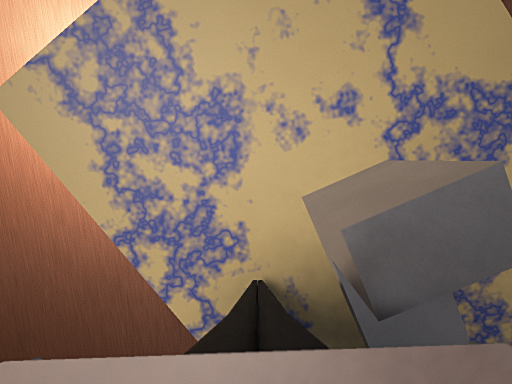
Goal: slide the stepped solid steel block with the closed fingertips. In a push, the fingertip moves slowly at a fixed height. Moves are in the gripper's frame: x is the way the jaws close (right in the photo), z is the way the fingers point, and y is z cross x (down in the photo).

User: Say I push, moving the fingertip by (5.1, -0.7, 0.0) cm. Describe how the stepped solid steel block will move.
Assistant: It slides, and turns counterclockwise by about 20° (seen from above).
